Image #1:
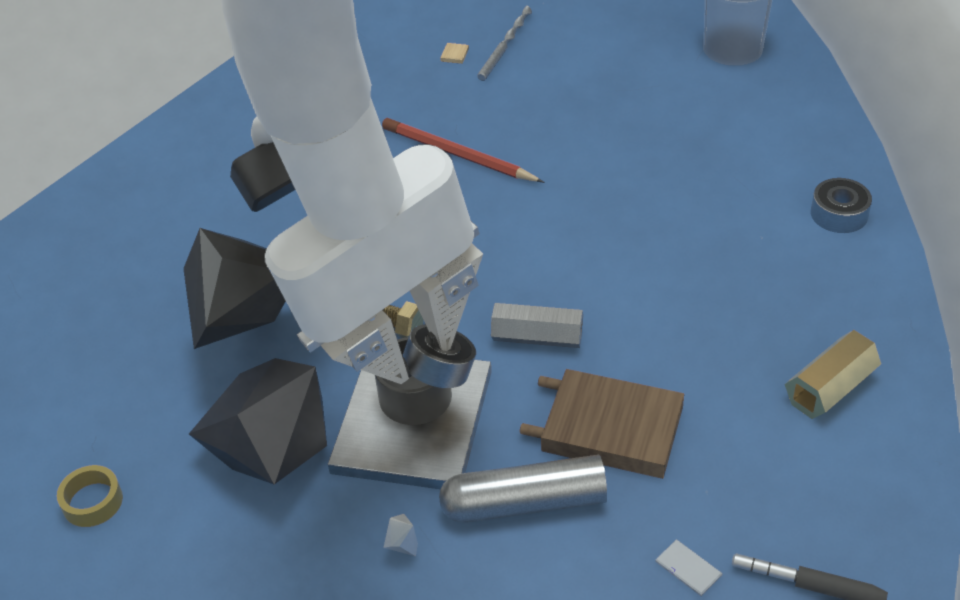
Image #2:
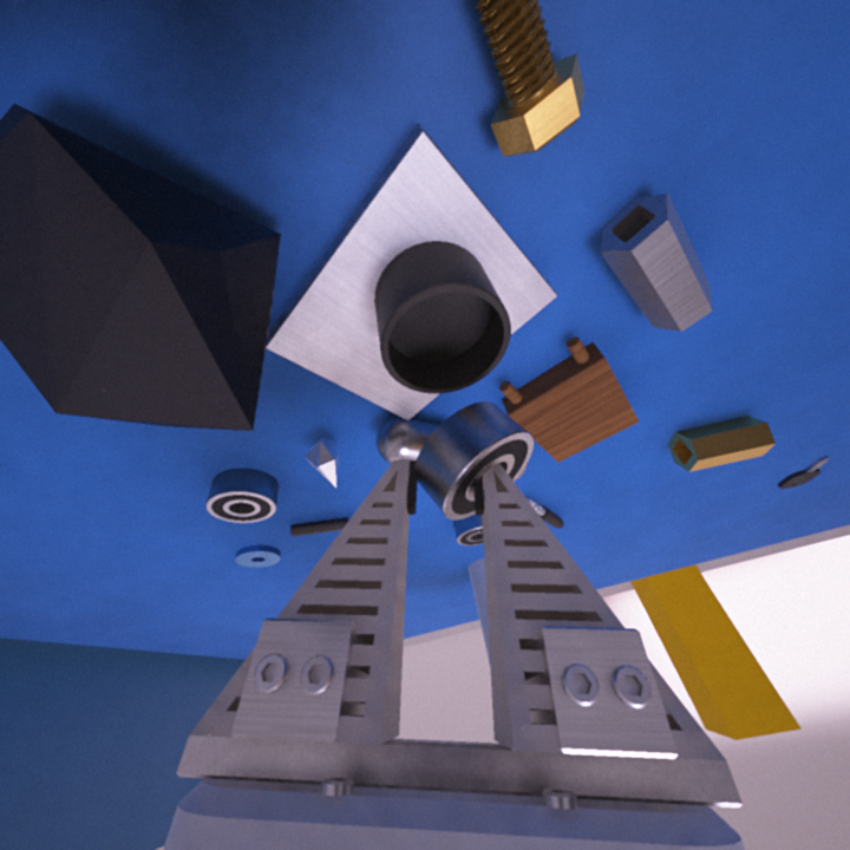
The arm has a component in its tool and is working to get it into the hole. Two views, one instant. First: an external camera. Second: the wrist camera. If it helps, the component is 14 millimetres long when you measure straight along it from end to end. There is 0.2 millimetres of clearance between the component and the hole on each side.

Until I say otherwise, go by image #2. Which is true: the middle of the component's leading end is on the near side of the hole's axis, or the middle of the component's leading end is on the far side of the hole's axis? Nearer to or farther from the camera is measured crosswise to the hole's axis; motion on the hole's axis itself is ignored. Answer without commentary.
Far side

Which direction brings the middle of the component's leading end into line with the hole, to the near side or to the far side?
Near side

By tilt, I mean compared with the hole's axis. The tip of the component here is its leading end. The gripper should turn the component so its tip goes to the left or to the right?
So the tip goes to the right.

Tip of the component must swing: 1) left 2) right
2
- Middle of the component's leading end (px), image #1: (435, 367)
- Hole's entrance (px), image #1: (411, 363)
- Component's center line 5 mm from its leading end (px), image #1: (437, 359)
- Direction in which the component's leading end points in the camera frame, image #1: [-0.30, 0.83, 0.47]
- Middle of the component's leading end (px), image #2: (459, 446)
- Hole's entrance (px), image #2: (446, 346)
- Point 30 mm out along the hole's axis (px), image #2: (471, 424)
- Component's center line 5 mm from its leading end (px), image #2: (469, 457)
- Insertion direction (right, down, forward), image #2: [-0.16, -0.75, 0.64]
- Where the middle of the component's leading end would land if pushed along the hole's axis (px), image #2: (447, 403)
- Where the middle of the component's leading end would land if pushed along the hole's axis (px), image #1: (437, 392)

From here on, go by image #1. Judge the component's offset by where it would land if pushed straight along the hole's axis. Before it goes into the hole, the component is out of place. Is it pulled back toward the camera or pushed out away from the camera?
Pulled back
